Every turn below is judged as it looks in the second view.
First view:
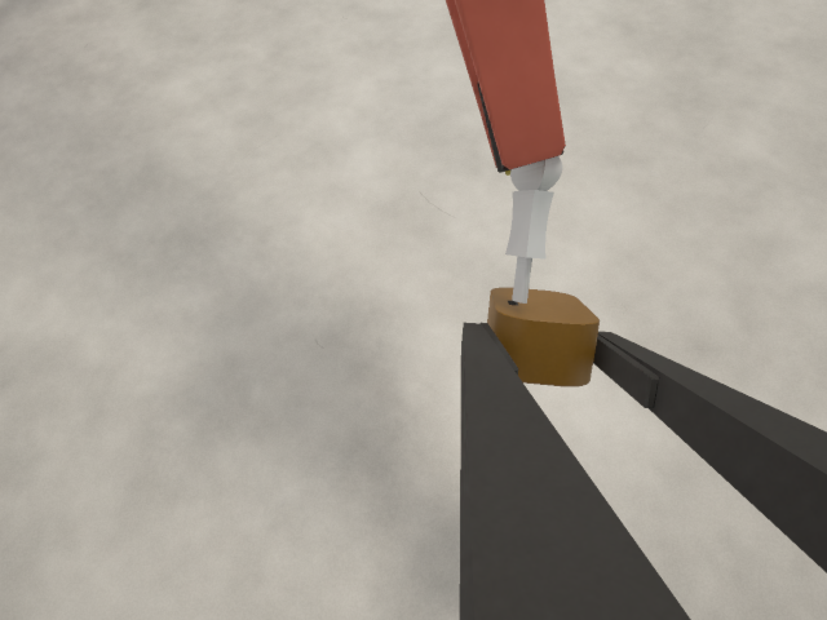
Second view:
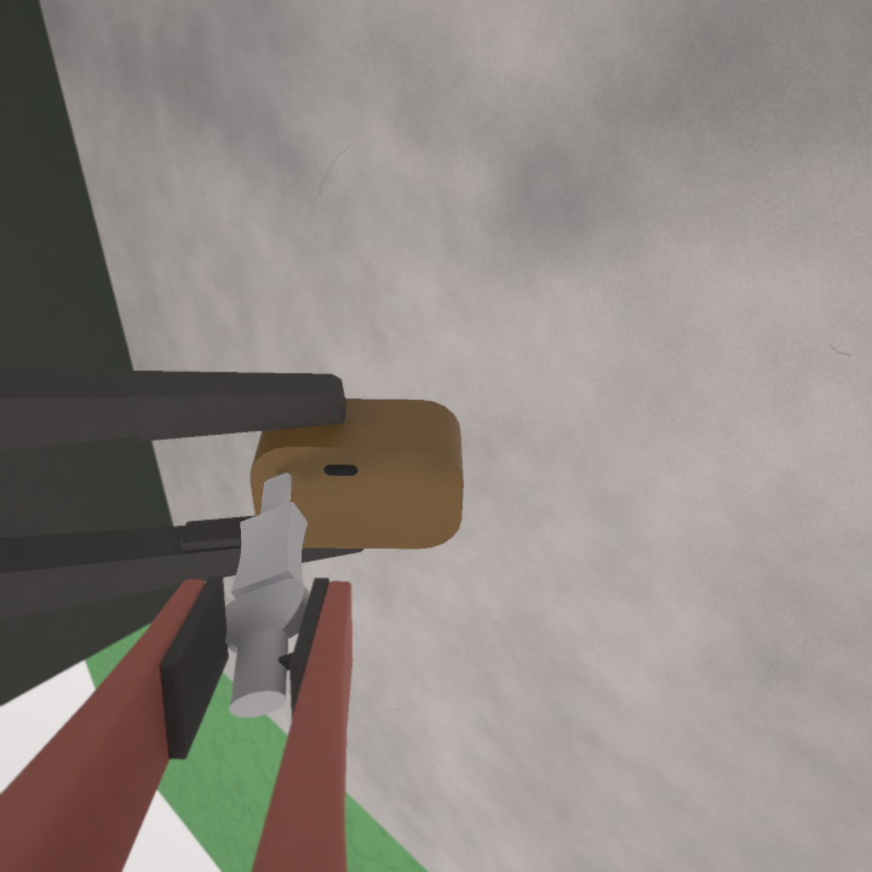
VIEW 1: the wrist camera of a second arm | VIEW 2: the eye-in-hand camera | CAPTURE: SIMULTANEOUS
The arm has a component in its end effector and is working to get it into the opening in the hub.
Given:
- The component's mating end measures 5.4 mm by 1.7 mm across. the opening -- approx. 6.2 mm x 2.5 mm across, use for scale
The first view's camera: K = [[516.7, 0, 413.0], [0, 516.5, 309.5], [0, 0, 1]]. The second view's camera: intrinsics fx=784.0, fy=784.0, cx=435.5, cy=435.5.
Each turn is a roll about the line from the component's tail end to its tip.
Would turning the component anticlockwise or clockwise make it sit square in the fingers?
Clockwise
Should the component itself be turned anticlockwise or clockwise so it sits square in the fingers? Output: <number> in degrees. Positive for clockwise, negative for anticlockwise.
23
